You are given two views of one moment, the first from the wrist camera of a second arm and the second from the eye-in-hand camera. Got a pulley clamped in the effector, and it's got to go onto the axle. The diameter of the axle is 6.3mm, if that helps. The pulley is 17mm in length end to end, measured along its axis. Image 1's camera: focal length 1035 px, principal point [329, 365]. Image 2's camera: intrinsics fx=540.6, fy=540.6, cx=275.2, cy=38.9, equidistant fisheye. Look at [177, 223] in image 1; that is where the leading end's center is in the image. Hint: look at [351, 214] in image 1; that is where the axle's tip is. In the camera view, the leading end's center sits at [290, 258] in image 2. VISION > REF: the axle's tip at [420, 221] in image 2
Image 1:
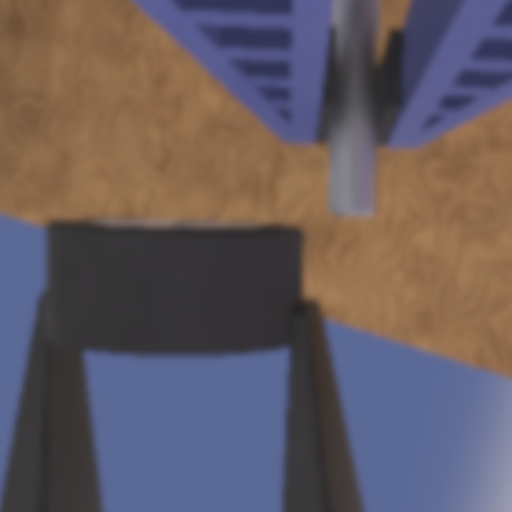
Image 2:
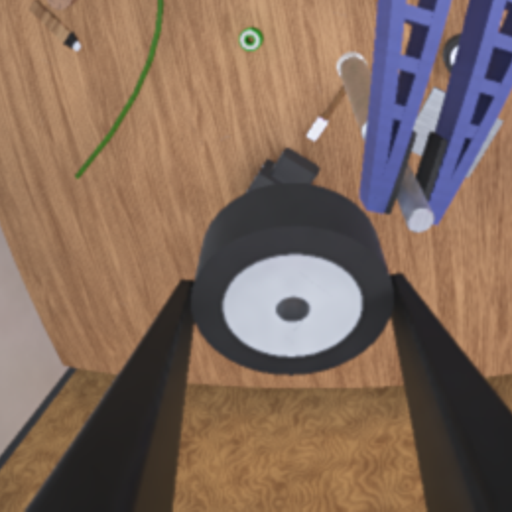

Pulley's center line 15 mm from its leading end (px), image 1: [176, 323]
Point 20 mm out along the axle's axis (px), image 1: [348, 359]
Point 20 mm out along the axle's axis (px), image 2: [445, 278]
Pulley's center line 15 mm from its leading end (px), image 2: [292, 303]
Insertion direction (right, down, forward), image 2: [0.00, -0.25, 0.97]
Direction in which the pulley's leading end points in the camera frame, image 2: [0.00, -0.21, 0.98]
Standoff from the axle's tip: 2.6 mm
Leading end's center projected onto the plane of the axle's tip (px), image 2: [290, 251]
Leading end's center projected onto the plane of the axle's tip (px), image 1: [177, 205]
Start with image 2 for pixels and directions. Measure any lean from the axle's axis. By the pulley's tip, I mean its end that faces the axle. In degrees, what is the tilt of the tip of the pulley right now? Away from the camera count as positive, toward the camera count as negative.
+2°
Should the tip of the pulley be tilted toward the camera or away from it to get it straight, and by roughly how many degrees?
Toward the camera, 2°
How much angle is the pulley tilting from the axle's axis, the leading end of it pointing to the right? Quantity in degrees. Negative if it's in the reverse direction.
0
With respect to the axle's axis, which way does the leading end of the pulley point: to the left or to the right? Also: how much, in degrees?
0°
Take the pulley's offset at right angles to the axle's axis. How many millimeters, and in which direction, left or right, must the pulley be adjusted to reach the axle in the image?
28.9 mm, right
